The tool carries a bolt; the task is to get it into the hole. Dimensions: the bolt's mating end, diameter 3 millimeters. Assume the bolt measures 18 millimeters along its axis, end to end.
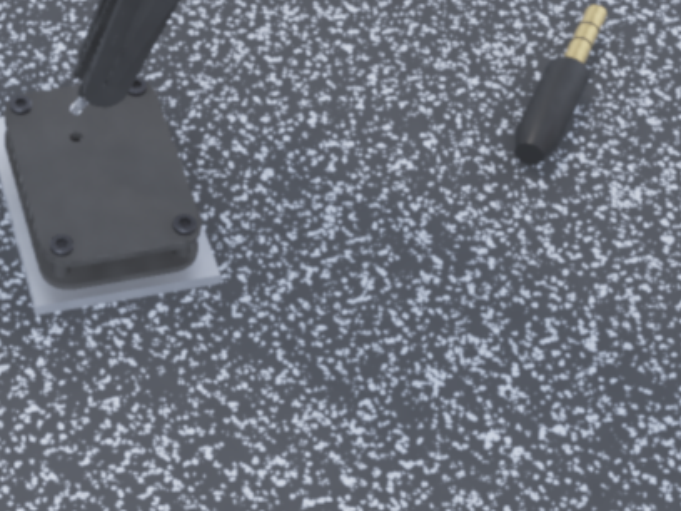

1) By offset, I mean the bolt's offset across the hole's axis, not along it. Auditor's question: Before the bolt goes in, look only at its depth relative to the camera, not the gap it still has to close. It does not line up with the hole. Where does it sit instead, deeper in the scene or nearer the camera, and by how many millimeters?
Nearer the camera, 2 mm
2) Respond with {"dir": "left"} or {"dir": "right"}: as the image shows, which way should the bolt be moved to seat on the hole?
{"dir": "right"}
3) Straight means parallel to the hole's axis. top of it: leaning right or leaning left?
right
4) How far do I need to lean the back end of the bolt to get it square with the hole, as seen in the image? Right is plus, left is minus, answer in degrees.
-30.2°
